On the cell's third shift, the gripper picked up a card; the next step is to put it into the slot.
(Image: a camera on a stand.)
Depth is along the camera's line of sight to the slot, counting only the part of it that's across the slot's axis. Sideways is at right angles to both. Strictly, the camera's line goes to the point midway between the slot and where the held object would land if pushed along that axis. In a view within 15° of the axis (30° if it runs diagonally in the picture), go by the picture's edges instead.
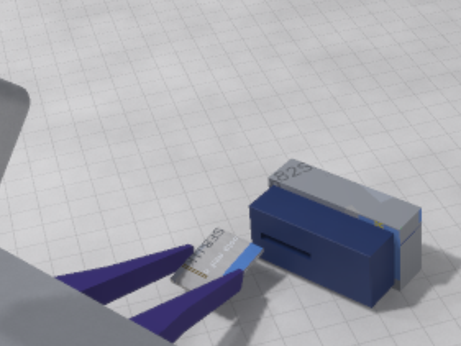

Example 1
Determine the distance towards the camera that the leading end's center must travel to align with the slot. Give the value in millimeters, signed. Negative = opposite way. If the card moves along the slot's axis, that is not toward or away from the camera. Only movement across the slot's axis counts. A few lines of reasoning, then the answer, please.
Leading end at [240, 238], slot at [285, 246]
Gap along the axis ≈ 6.8 mm
Pushed straight in, it lands at [250, 230]
Its miss has a component of 16.4 px away from the camera
Scale that way ≈ 1.48 px/mm
Offset = 16.4 / 1.48 = 11.1 mm
So: 11.1

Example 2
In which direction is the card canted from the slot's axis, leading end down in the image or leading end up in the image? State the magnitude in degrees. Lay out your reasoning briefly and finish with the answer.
Leading end at [240, 238]
20 mm back along its center line: [211, 271]
If it were straight, that would be at [209, 265]
The difference has a component of 5.6 px down in the image
At about 2.51 px/mm, that's 5.6 / 2.51 = 2.2 mm
Its rear end leans asin(2.2 / 20) = 6° that way, so its leading end points up in the image
So: up, 6 deg

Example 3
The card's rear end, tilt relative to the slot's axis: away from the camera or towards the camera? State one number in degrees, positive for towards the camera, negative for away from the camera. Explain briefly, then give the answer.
If it were straight, the card would be seen about 54° from end-on
It's seen about 62° from end-on
Its rear end leans 62 - 54 = 8° away from the camera, so its leading end points towards the camera
So: -8

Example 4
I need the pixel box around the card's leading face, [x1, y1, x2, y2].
[217, 226, 263, 251]

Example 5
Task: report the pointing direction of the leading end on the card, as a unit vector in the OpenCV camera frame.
[0.60, -0.54, 0.60]

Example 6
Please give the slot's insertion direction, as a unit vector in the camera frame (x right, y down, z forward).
[0.62, -0.38, 0.69]
